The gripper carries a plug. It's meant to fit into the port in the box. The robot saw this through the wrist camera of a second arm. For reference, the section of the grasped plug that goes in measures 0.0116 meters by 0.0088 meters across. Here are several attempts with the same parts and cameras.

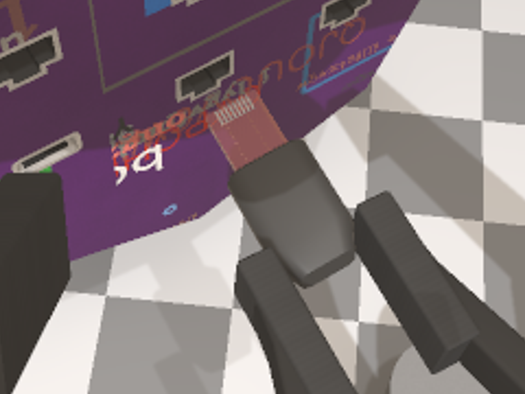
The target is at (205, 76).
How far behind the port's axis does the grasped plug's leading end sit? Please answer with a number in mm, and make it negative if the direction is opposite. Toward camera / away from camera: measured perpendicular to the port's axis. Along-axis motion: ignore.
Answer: -1.4
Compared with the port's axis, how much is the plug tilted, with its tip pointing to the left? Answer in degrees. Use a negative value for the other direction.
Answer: -5.0
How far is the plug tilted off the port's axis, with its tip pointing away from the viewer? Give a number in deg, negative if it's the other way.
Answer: -0.3
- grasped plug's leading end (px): (231, 108)
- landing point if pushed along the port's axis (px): (205, 72)

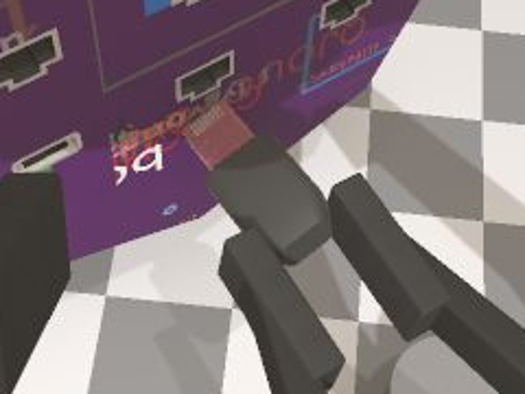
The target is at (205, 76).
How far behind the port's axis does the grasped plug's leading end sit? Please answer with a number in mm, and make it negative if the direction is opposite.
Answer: 15.6
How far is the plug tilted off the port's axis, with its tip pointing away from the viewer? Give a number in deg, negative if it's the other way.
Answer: 9.8
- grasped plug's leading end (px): (206, 122)
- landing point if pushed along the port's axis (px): (204, 119)

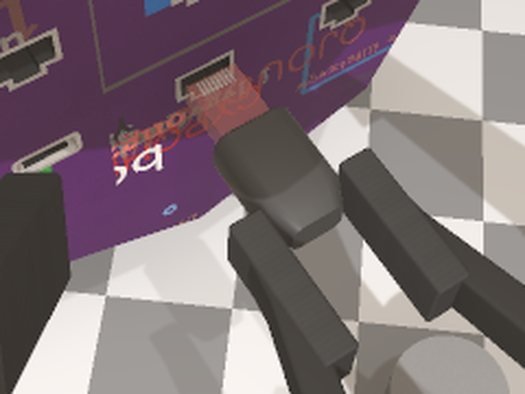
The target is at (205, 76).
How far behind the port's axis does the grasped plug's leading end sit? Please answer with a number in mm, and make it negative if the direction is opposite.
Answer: 0.0
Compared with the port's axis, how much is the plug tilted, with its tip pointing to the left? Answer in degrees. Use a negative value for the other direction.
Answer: 0.0
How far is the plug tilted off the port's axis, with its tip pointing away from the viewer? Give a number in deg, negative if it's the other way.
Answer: 0.0
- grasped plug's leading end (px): (210, 83)
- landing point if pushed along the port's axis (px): (205, 76)
